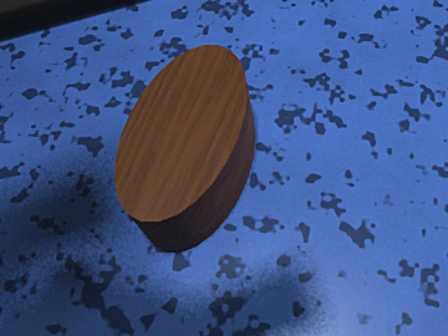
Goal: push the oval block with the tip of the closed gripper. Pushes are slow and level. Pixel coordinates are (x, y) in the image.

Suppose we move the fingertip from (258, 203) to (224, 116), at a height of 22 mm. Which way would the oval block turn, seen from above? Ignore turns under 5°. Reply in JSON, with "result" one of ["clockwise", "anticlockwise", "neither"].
{"result": "anticlockwise"}
